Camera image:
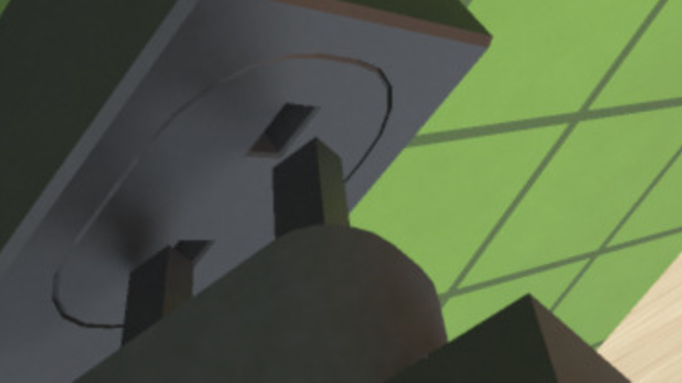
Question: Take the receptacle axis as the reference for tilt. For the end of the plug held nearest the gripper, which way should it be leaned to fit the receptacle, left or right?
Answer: right
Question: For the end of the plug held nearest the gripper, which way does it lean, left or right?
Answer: left
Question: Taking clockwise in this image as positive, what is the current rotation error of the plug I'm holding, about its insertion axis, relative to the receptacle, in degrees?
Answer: +12°
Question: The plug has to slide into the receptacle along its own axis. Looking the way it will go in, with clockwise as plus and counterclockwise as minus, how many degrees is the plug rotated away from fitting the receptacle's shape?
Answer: +12°
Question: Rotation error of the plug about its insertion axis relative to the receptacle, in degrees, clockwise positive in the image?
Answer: +12
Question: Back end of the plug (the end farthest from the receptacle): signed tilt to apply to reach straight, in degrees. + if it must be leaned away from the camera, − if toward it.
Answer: 23°
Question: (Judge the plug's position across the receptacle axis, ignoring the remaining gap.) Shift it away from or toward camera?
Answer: Away
